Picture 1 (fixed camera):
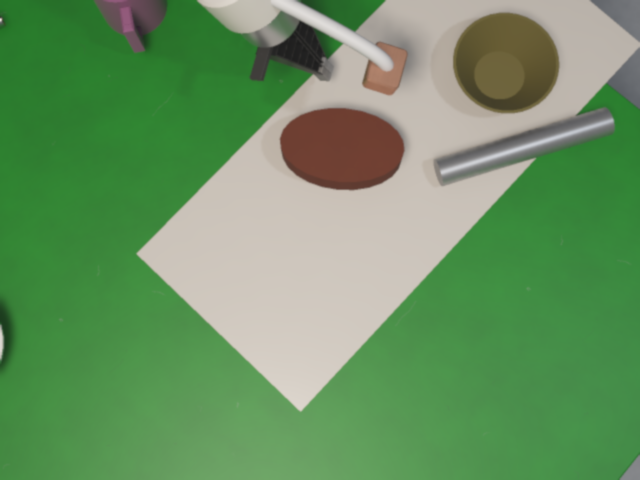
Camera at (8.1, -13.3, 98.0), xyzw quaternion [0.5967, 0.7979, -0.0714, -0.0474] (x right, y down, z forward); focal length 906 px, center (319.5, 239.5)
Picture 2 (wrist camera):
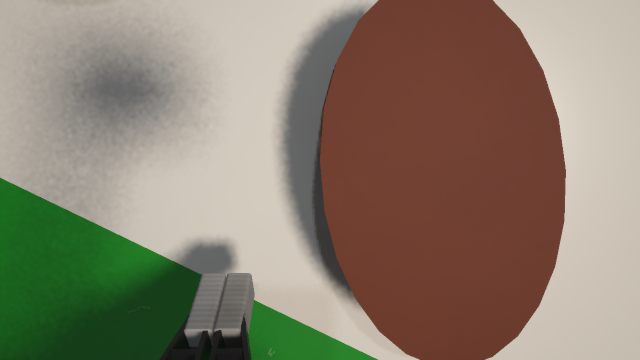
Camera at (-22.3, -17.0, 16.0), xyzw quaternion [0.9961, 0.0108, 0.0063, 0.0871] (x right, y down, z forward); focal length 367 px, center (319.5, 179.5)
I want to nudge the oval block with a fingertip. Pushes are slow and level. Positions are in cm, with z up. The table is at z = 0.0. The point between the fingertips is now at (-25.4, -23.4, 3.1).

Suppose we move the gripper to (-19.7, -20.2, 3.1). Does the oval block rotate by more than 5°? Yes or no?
No

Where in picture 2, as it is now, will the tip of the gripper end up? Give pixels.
(385, 204)

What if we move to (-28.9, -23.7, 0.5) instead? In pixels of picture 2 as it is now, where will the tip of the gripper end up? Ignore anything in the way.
(164, 265)

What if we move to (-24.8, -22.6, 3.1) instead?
(243, 266)
